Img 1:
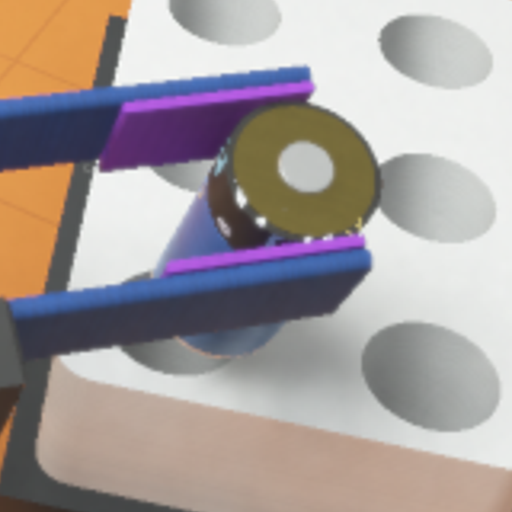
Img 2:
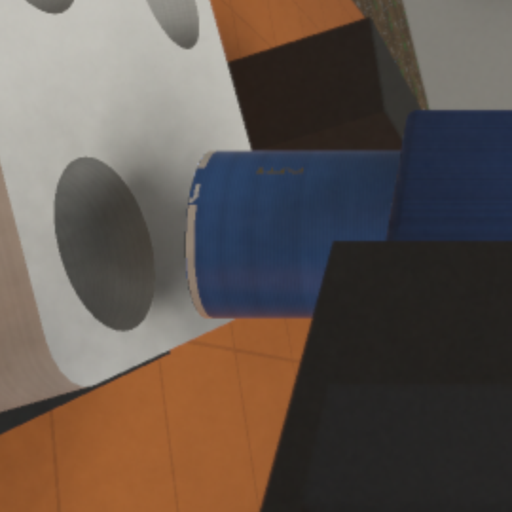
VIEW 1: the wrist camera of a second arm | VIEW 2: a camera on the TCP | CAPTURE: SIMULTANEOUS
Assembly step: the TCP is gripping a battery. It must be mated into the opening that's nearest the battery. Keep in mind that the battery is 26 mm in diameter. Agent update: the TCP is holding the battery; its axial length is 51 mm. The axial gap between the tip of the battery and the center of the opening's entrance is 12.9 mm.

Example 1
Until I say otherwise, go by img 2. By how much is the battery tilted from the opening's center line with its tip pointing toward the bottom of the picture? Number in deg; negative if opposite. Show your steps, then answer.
Tip at (208, 233)
20 mm back along its center line: (336, 233)
If it were straight, that would be at (327, 197)
The difference has a component of 37.3 px toward the bottom of the picture
At about 6.44 px/mm, that's 37.3 / 6.44 = 5.8 mm
Its tail end leans asin(5.8 / 20) = 17° that way, so its tip points toward the top of the picture
So: -17
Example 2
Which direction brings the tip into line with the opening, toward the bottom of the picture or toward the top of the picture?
Up
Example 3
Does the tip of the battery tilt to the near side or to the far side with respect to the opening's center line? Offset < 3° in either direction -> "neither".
Near side
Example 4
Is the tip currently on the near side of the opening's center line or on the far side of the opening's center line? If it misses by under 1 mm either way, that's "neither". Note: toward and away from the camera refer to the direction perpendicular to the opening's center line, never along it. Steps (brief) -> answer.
Img 2: tip at (208, 233), opening at (108, 242)
Img 1: tip at (217, 294), opening at (174, 321)
Let g be the gap along the axis, d the offset away from img 2's camera, and s the offset downward in img 2
s ≈ 3.1 mm
In img 2 it looks 14.3 mm out along the axis: 0.88 g + 0.47 d - 0.01 s = 14.3
In img 1 it looks 6.5 mm across the axis (right is positive): 0.99 d + 0.12 s = 6.5
Solving: g = 13.0 mm, d = 6.2 mm
So: Far side
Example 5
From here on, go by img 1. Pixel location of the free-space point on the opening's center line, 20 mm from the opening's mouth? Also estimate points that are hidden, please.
(193, 251)
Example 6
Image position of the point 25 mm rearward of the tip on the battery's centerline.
(257, 237)
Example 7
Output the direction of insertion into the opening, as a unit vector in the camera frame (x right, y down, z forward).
[-0.10, 0.67, 0.74]
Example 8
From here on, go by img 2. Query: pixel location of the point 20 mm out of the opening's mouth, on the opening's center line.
(230, 205)
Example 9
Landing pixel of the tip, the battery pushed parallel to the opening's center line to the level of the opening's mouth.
(133, 256)
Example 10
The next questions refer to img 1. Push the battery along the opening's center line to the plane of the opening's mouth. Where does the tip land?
(204, 338)
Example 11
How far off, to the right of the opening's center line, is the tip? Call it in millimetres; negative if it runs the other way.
6.5
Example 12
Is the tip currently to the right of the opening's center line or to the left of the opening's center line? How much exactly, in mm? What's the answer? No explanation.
Right, 6.5 mm
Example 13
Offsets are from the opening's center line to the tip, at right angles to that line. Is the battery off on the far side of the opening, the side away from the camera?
No
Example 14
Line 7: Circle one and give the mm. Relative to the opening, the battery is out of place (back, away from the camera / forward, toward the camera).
Forward, toward the camera, 2.2 mm
